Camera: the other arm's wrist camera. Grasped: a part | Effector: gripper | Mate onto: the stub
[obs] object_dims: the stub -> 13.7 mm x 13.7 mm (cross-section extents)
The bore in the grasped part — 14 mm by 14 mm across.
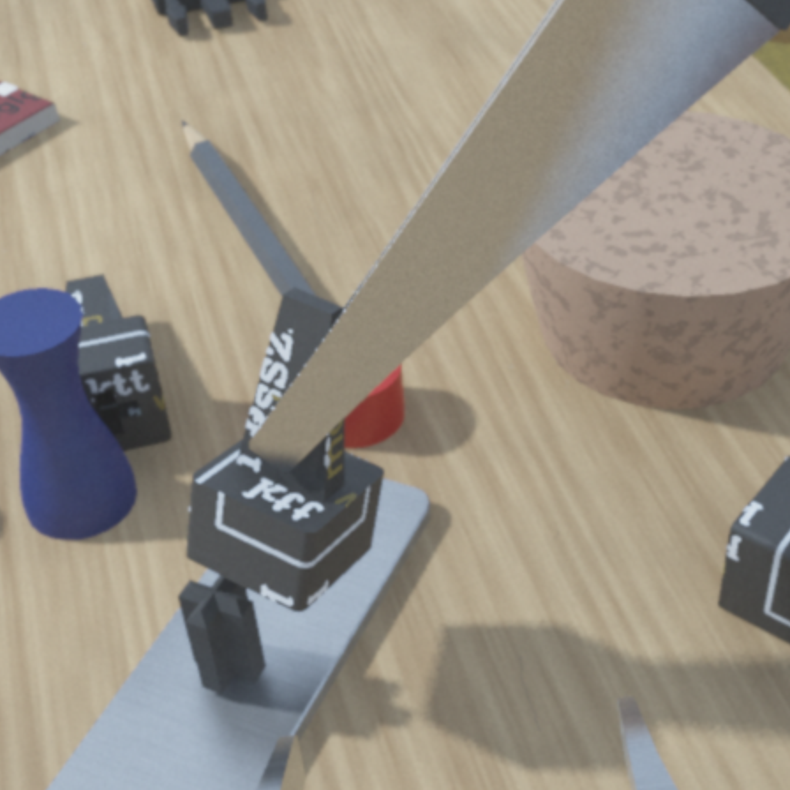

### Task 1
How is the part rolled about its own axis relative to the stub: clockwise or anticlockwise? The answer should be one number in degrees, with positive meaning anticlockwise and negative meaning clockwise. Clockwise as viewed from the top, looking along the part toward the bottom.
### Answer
-5
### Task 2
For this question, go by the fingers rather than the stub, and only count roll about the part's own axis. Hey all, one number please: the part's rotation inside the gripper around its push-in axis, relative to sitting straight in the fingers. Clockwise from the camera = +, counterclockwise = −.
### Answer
16°
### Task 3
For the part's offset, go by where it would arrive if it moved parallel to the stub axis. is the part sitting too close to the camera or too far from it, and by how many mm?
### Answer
too far from the camera, 1 mm
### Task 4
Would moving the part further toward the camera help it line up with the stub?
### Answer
Yes
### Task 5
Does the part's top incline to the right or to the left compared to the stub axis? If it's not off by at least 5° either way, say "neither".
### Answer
Right
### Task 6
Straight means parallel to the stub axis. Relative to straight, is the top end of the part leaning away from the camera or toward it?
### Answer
It leans 8 degrees away from the camera.
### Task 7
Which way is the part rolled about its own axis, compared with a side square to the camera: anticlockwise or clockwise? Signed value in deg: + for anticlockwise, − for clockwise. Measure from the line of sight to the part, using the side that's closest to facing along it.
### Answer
-29
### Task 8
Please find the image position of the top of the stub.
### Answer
(213, 591)
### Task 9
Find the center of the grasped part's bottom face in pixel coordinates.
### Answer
(280, 551)
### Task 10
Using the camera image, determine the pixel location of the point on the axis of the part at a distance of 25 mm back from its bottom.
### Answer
(295, 439)
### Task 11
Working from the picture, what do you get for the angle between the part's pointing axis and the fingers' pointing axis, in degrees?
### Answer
27
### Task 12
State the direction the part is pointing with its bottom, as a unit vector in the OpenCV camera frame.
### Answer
[-0.17, 0.85, 0.50]
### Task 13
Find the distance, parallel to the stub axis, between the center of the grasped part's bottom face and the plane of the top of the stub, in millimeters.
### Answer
5 mm
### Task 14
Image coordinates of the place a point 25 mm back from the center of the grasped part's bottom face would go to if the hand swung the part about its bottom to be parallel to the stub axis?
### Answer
(264, 455)
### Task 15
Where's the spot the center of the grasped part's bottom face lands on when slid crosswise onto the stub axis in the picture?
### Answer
(209, 572)
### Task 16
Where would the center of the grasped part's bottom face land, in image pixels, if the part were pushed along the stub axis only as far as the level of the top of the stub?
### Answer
(283, 570)
